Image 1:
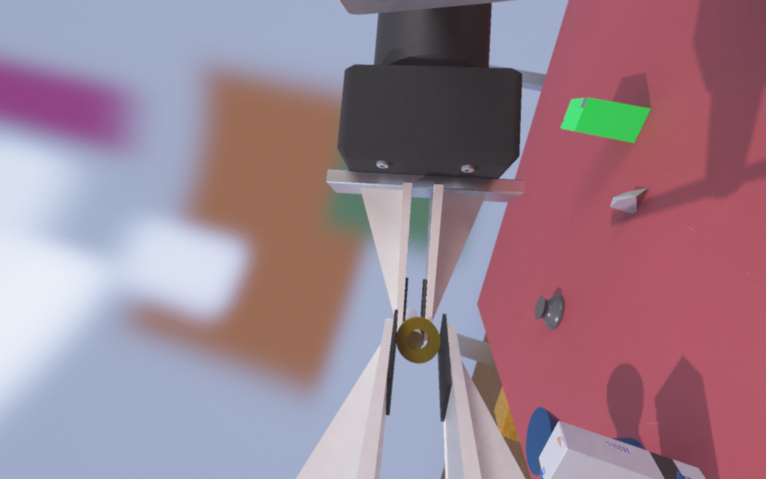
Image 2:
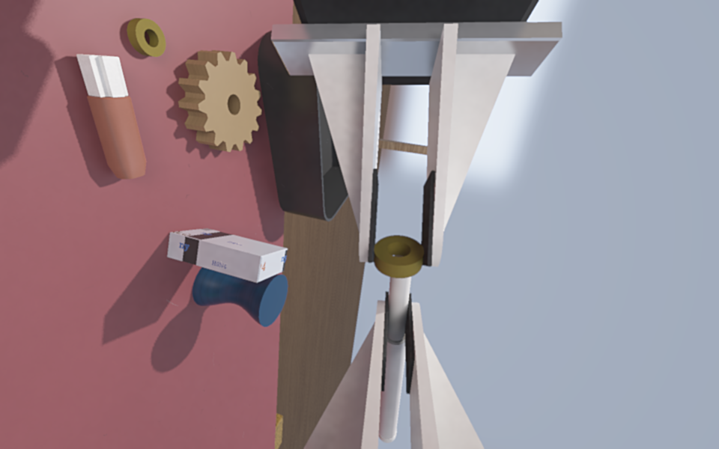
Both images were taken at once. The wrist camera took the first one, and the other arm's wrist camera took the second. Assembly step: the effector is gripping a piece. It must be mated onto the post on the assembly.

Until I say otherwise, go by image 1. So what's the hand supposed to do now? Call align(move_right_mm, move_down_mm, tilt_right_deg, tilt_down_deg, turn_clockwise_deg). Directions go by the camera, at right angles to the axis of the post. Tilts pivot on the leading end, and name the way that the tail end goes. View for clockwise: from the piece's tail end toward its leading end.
align(-1.4, 1.0, 0, 0, 0)
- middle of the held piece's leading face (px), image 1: [417, 338]
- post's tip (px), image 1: [413, 340]
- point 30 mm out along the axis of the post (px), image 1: [416, 358]
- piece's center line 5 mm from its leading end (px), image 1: [418, 340]
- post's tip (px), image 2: [401, 260]
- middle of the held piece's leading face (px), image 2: [397, 262]
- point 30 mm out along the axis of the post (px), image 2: [409, 174]
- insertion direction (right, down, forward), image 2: [0.01, 0.84, 0.55]
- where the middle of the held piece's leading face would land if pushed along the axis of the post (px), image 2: [397, 262]
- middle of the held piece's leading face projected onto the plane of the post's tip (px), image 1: [417, 338]
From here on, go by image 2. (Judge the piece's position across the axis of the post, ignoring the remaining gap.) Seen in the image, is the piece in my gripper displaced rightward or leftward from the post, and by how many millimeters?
Leftward, 1.2 mm
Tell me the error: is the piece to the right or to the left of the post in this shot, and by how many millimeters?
To the left, 1.2 millimeters
